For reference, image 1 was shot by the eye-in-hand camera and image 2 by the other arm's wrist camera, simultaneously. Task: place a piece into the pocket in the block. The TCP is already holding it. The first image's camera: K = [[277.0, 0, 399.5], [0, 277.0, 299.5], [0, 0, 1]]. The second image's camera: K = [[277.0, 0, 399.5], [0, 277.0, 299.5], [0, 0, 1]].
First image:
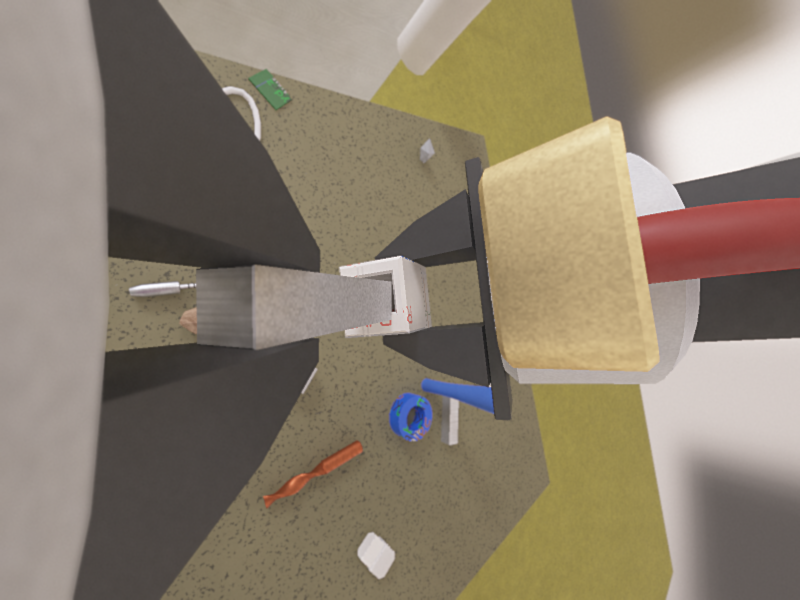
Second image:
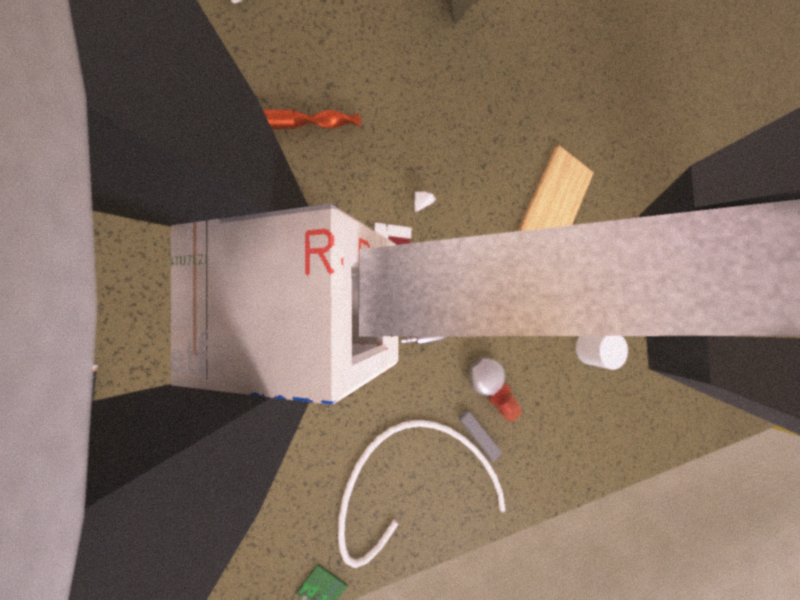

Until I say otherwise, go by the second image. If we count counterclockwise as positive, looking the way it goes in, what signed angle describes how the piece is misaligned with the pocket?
-6°

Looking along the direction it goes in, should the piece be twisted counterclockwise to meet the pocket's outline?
Yes.

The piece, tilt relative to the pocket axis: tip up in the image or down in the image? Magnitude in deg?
2° down

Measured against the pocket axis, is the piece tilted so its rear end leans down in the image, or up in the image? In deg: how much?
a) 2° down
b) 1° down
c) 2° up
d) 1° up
c

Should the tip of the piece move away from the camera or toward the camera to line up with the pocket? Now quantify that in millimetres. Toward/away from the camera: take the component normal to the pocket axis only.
0.1 mm toward
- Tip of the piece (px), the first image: (374, 300)
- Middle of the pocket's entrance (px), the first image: (374, 294)
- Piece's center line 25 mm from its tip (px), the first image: (339, 302)
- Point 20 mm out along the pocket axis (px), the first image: (348, 292)
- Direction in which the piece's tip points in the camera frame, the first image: [0.34, -0.02, 0.94]
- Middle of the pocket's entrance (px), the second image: (373, 310)
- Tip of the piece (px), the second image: (375, 297)
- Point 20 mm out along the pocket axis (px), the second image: (482, 310)
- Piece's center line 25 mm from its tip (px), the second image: (517, 290)
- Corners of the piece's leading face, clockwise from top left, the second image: (358, 249), (389, 268), (389, 336), (356, 336)
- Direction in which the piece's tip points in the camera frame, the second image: [-0.95, 0.04, 0.32]
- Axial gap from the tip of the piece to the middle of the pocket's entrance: 0.4 mm
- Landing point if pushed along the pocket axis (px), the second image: (373, 297)
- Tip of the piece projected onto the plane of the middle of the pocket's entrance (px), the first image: (375, 300)
